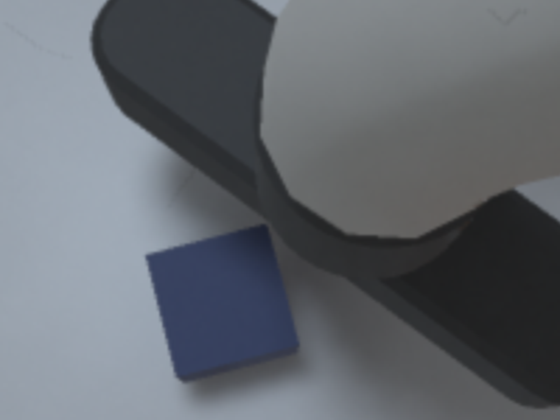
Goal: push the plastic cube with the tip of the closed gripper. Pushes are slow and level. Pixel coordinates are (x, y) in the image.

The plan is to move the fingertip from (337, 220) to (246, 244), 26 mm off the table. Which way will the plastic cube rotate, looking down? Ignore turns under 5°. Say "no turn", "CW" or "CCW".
CCW
